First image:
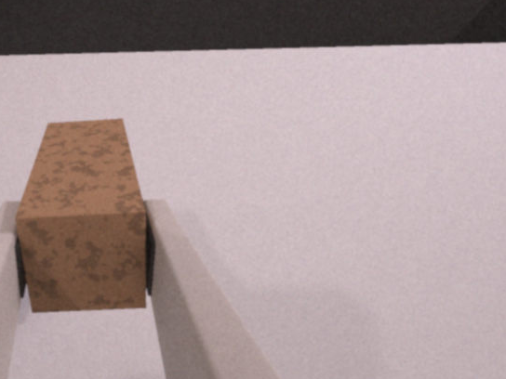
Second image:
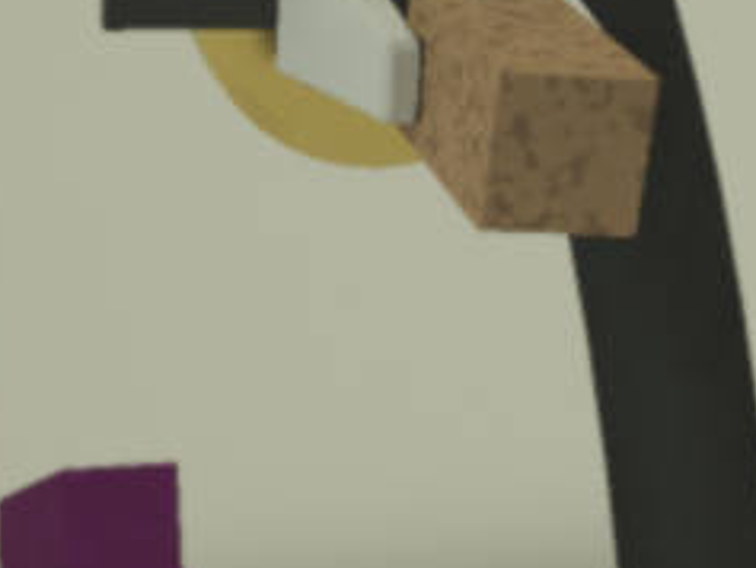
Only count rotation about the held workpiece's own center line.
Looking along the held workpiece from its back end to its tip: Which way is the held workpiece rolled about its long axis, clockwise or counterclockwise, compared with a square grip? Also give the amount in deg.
4 deg counterclockwise
